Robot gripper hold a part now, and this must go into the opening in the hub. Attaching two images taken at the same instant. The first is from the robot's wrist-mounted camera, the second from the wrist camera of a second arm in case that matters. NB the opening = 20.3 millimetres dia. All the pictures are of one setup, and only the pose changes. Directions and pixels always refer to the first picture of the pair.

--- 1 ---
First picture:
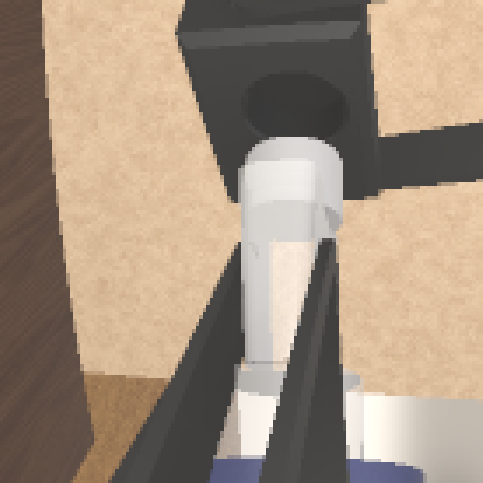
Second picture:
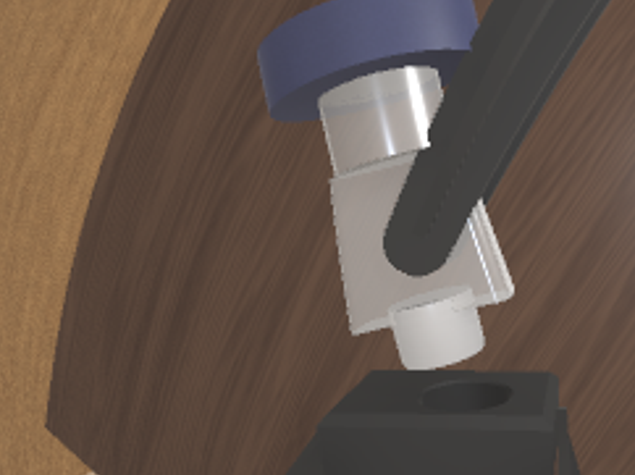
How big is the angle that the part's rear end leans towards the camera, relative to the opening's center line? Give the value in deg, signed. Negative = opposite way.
-11
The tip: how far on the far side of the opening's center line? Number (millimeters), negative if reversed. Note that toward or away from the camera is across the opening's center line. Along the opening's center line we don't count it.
+4
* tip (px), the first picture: (294, 159)
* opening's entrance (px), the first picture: (295, 111)
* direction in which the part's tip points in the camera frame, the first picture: [-0.03, -0.94, 0.33]

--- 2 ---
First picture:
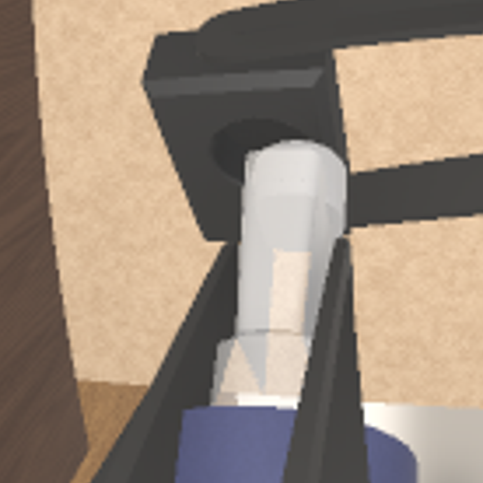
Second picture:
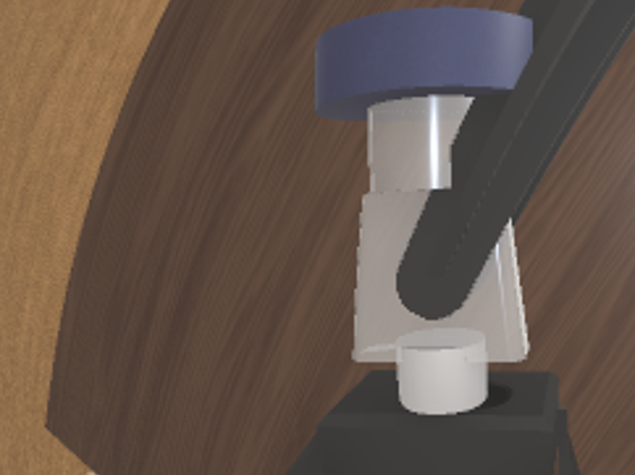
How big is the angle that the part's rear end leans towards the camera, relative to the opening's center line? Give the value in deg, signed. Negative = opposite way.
0
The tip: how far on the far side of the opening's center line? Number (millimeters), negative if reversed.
+1
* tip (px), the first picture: (300, 170)
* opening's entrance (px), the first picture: (262, 156)
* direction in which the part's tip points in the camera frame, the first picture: [0.00, -0.86, 0.52]

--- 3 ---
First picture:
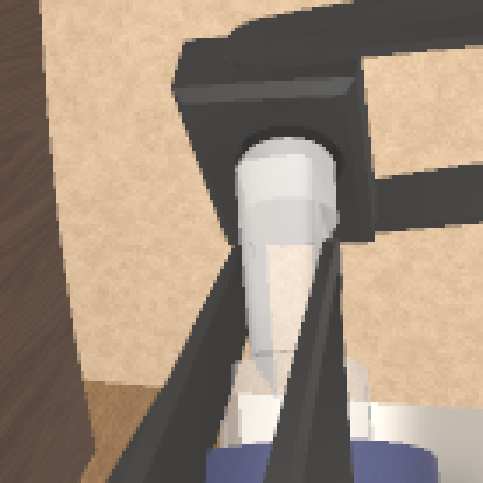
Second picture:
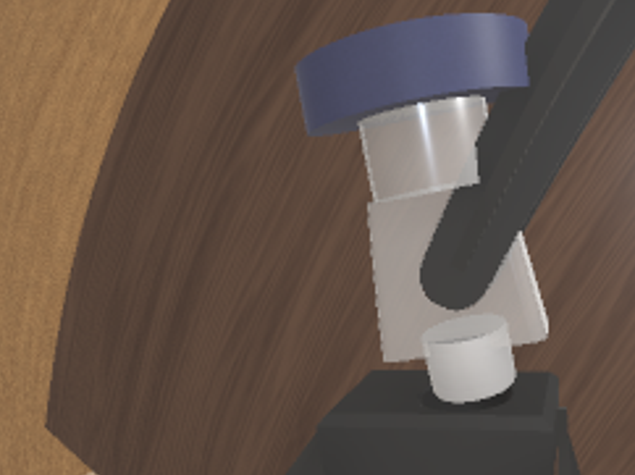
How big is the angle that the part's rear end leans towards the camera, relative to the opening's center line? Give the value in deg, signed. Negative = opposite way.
-7
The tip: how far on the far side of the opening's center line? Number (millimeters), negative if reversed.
-2
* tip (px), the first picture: (286, 163)
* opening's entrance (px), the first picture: (290, 162)
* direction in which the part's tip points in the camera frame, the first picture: [-0.10, -0.92, 0.39]

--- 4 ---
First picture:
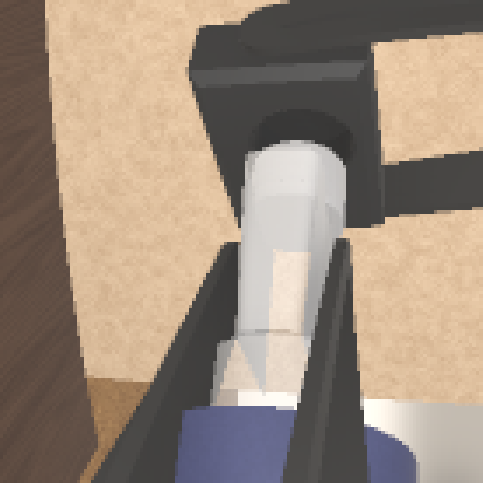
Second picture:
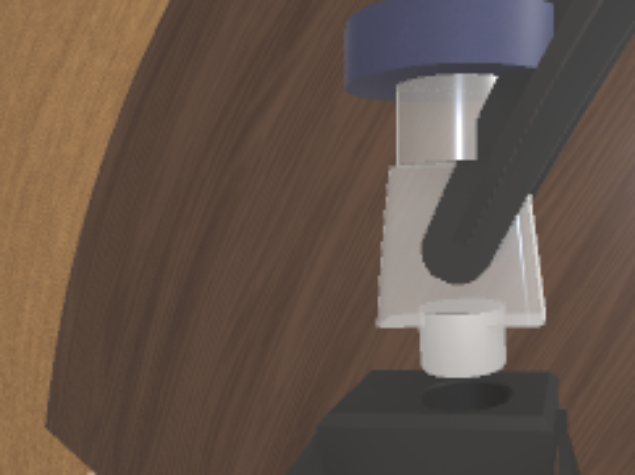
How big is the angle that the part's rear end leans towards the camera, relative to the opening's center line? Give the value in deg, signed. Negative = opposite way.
0
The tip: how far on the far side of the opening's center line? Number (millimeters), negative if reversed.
0
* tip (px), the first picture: (300, 170)
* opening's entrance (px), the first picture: (303, 145)
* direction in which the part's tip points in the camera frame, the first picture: [0.00, -0.86, 0.52]

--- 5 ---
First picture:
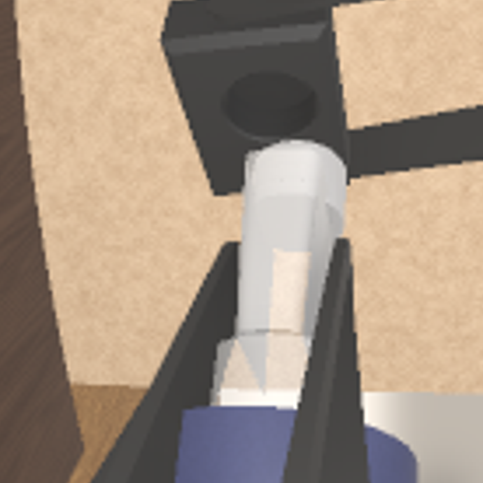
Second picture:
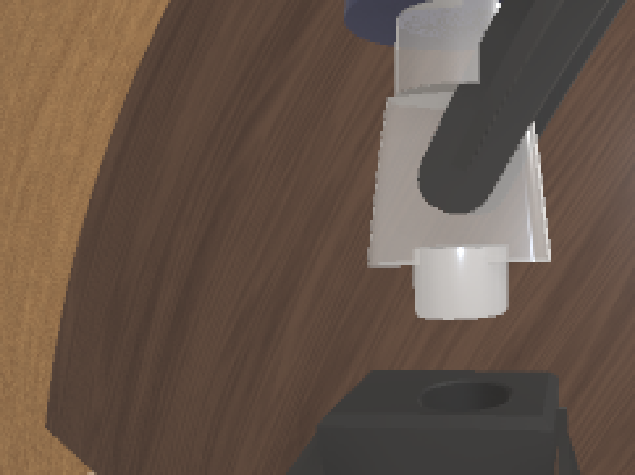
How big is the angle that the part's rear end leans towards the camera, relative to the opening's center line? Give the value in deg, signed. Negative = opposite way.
-1
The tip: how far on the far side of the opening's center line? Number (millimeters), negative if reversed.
-3
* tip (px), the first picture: (300, 170)
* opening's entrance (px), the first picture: (270, 108)
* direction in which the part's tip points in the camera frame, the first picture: [0.00, -0.86, 0.52]

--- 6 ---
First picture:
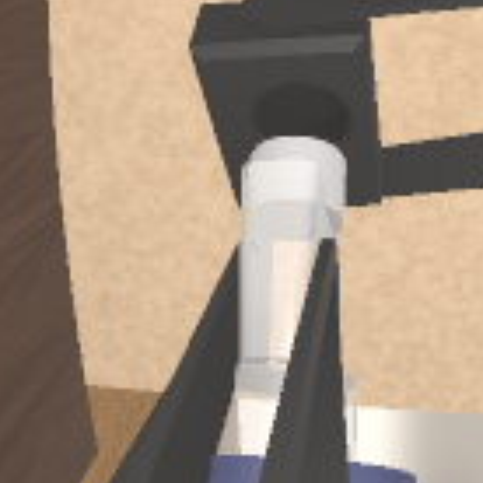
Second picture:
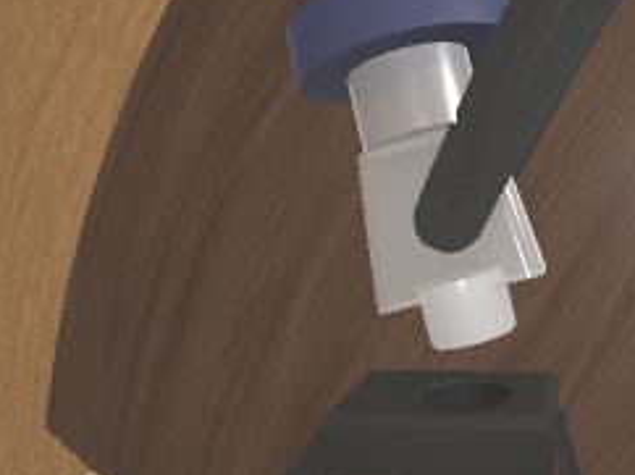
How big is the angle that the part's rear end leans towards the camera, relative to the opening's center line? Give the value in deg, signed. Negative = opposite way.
-13
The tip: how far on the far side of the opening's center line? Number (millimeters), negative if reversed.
-3
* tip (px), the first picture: (298, 159)
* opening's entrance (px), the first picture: (301, 121)
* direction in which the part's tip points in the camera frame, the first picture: [0.00, -0.94, 0.33]
